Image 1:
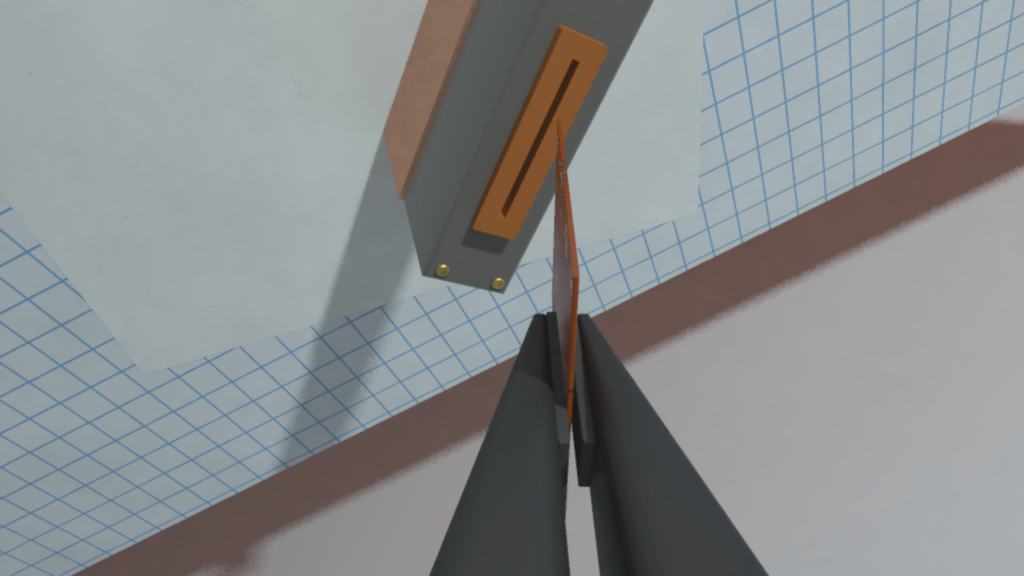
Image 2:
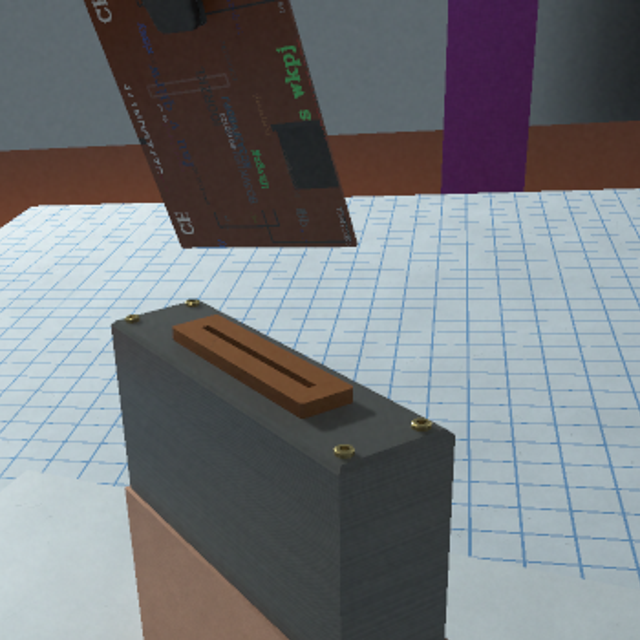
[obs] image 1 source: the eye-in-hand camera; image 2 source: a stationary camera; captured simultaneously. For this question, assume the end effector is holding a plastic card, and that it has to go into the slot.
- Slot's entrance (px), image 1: (536, 144)
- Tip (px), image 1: (555, 213)
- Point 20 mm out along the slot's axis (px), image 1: (555, 171)
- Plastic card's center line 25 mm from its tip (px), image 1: (558, 253)
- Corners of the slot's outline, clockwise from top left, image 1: (572, 58), (579, 61), (504, 219), (498, 217)
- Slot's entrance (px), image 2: (254, 354)
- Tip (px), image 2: (263, 247)
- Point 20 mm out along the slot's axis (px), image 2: (250, 284)
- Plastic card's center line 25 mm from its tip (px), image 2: (233, 158)
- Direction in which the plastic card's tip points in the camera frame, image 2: [0.36, 0.75, 0.55]
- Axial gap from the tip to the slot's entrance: 3.20 cm
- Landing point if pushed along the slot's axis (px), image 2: (268, 362)
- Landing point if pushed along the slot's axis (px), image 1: (525, 165)

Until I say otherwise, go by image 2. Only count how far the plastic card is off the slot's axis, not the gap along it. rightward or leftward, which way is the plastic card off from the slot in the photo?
rightward

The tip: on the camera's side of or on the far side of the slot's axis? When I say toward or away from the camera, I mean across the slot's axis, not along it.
Camera's side

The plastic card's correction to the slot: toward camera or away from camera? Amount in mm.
Away from camera, 6.7 mm.

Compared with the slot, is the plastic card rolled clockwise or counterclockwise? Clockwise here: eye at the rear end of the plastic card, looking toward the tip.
Counterclockwise

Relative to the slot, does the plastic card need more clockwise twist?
Yes.

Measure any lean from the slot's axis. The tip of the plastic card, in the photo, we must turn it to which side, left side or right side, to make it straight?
left

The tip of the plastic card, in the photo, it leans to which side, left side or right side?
right

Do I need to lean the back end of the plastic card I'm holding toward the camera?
No.

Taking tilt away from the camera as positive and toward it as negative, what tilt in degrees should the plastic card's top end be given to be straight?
+10°
